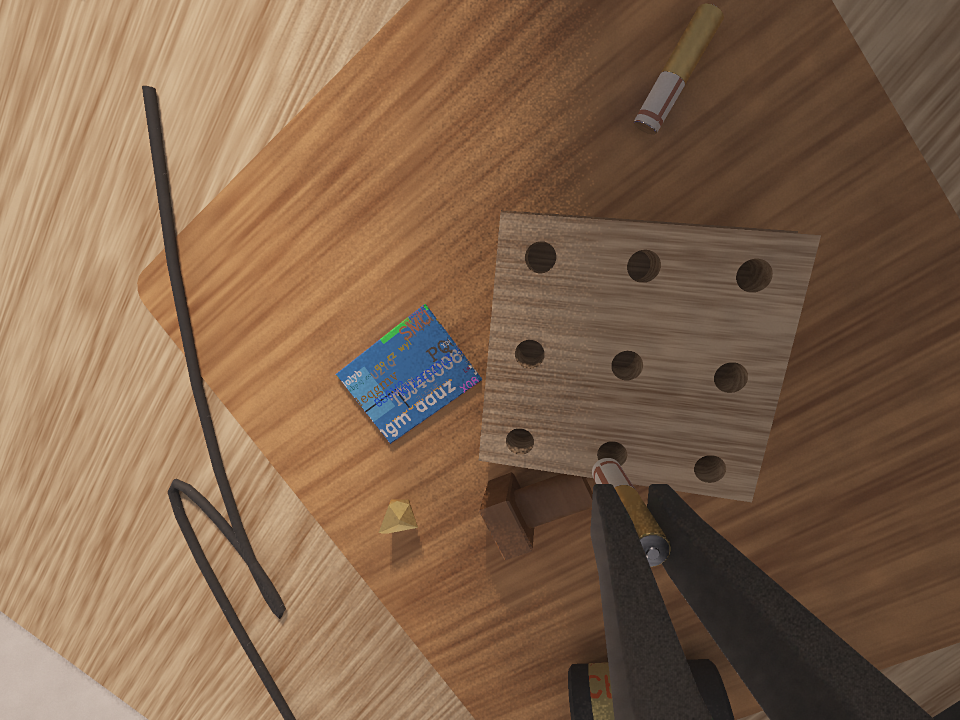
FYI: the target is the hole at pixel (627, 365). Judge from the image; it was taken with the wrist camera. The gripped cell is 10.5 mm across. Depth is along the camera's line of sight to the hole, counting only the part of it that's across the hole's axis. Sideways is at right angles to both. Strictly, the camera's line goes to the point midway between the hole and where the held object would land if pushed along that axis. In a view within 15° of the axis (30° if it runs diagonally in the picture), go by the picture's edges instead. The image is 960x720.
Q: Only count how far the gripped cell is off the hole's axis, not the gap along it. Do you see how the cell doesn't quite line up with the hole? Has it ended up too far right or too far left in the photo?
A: It's ended up too far left.
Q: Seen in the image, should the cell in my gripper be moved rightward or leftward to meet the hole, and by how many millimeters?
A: Rightward, 19.6 mm
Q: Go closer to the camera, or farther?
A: Closer.
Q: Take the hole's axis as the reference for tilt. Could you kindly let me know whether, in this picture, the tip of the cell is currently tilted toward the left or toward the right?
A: The tip is tilted toward the left.
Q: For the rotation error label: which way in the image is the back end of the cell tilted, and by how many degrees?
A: Right, 8°
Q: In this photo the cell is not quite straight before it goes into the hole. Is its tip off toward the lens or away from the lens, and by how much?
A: Toward the lens, 4°
